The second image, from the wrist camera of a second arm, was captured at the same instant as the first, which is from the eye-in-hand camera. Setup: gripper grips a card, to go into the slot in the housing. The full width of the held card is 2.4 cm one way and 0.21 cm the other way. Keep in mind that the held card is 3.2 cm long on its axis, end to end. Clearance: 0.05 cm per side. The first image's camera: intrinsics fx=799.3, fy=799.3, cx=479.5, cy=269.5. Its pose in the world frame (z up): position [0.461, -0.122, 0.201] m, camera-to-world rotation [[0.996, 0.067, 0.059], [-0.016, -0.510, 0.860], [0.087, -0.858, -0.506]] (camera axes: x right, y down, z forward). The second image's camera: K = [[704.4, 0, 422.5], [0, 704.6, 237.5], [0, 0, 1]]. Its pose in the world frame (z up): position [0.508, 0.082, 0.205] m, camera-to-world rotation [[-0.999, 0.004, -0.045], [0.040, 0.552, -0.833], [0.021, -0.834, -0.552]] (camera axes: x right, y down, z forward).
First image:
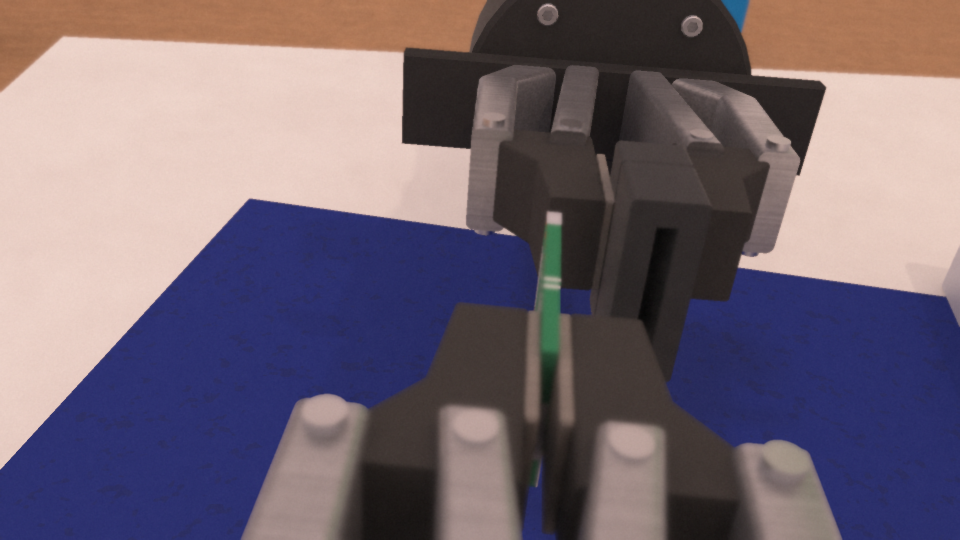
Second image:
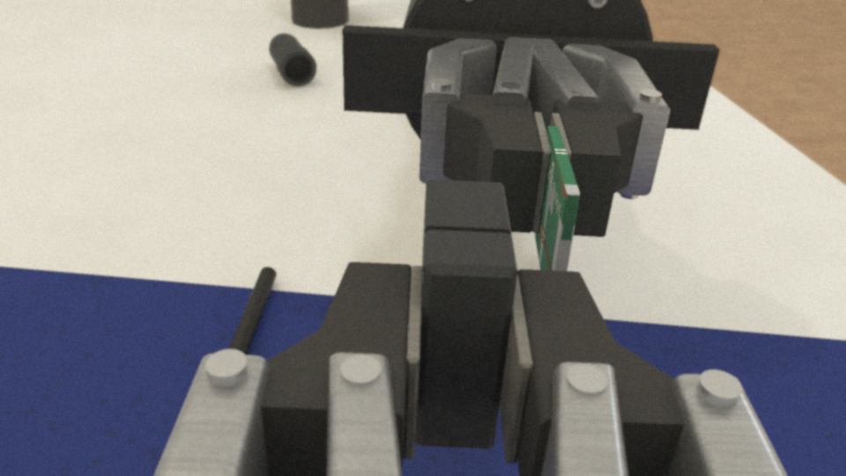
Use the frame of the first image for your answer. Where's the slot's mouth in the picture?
(652, 297)
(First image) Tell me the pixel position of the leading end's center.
(545, 276)
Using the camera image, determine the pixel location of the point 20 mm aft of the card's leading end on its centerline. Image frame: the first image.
(541, 360)
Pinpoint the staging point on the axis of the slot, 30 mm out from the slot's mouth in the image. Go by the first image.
(685, 425)
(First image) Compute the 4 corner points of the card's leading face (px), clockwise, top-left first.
(547, 210), (561, 212), (543, 335), (530, 334)
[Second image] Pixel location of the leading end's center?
(563, 258)
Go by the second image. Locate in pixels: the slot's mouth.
(457, 270)
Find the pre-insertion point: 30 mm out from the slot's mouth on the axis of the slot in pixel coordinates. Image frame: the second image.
(454, 186)
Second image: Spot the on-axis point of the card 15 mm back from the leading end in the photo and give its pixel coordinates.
(554, 218)
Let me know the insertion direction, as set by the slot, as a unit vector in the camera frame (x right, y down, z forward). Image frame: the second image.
[-0.02, 0.54, -0.84]
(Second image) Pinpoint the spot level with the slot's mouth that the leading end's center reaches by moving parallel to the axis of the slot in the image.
(564, 261)
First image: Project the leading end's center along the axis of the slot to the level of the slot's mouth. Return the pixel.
(545, 273)
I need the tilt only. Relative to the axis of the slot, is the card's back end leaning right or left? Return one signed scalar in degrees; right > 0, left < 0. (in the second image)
2
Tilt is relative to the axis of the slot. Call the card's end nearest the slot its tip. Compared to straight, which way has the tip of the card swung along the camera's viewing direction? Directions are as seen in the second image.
Toward the camera
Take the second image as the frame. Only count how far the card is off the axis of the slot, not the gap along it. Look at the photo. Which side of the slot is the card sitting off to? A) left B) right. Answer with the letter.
B
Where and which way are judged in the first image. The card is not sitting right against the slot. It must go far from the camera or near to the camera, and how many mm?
Far from the camera, by 7.4 mm.
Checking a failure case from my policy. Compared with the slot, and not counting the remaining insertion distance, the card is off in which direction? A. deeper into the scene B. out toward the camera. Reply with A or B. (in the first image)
B
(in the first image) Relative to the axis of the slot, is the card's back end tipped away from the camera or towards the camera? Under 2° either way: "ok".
Away
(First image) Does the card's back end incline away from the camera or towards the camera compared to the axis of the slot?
Away
